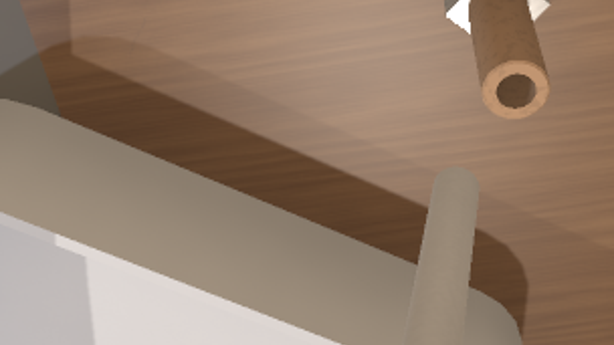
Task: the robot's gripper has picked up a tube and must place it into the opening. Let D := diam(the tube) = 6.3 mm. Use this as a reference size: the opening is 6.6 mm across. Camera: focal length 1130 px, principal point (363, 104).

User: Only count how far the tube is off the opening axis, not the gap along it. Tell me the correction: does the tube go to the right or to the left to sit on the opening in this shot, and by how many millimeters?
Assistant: To the right, 11.1 millimeters

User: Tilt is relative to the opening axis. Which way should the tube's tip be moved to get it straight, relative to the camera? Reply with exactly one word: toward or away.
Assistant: toward

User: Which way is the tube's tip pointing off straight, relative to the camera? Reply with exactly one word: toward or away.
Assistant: away

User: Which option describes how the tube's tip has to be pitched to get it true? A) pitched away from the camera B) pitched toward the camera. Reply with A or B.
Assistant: B

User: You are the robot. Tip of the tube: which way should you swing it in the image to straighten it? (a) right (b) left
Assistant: b

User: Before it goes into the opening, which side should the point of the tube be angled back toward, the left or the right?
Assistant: It should be angled back toward the left.

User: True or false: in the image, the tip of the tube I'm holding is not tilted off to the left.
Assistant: True

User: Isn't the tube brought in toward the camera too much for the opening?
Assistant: Yes

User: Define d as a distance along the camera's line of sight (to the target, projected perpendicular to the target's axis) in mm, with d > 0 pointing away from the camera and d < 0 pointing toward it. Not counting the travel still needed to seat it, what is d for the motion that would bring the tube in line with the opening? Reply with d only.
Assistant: 6.3

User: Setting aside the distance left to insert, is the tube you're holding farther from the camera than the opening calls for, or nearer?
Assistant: Nearer
